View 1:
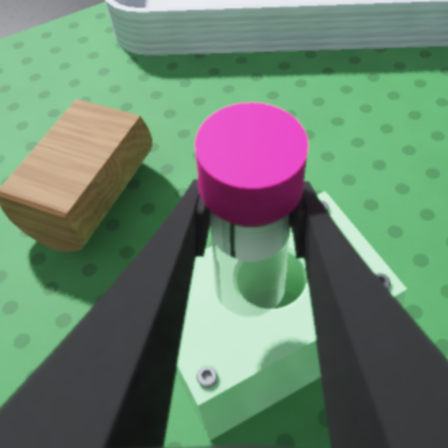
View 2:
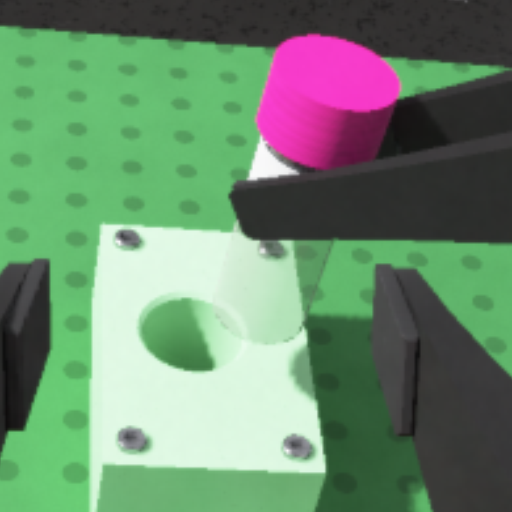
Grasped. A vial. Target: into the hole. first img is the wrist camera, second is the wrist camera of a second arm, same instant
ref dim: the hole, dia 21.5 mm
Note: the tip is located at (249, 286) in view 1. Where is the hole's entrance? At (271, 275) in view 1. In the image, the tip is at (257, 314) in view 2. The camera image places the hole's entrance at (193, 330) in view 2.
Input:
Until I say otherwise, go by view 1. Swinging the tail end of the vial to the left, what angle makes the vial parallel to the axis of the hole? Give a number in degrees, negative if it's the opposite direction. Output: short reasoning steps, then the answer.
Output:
Tip at (249, 286)
50 mm back along its center line: (251, 169)
If it were straight, that would be at (233, 161)
The difference has a component of 17.1 px to the right
At about 4.75 px/mm, that's 17.1 / 4.75 = 3.6 mm
Its tail end leans asin(3.6 / 50) = 4° that way, so its tip points to the left
Answer: +4

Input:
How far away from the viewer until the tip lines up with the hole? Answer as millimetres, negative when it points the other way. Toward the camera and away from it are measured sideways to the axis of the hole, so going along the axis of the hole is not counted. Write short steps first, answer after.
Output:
View 1: tip at (249, 286), hole at (271, 275)
View 2: tip at (257, 314), hole at (193, 330)
Let g be the gap along the axis, d the offset away from view 1's camera, and s the offset to the right in view 1
s ≈ -6.5 mm
In view 1 it looks -2.3 mm out along the axis: 0.53 g + 0.85 d + 0.03 s = -2.3
In view 2 it looks 11.9 mm across the axis (right is positive): -0.97 d + 0.23 s = 11.9
Solving: g = 18.2 mm, d = -13.8 mm
Answer: +13.8

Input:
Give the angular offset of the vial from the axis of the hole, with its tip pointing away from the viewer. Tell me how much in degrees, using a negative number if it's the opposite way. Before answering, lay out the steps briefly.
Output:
If it were straight, the vial would be seen about 32° from end-on
It's seen about 29° from end-on
Its tail end leans 32 - 29 = 3° toward the viewer, so its tip points away from the viewer
Answer: +3
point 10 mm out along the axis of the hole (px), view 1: (270, 257)
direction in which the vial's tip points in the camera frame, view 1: [-0.01, 0.63, 0.78]
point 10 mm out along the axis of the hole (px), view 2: (199, 297)
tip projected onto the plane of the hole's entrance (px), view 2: (243, 373)
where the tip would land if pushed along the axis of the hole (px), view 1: (253, 318)
